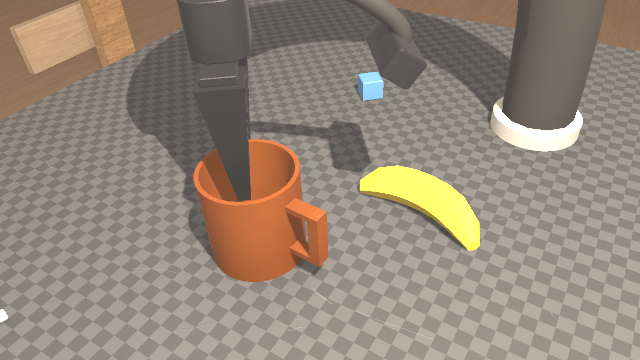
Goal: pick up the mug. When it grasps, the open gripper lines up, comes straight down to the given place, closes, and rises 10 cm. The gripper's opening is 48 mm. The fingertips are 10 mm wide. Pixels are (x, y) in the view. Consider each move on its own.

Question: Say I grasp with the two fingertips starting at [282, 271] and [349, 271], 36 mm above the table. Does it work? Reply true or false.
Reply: false

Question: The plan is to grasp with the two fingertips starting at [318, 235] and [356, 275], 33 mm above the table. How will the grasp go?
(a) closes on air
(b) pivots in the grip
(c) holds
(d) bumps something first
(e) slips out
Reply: d

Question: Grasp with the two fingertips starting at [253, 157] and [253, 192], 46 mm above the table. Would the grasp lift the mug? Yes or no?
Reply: Yes

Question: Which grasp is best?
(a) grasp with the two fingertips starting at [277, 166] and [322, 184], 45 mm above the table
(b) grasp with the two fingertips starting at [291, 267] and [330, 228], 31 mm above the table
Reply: (b)

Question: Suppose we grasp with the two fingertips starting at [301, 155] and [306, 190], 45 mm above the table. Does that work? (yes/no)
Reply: no
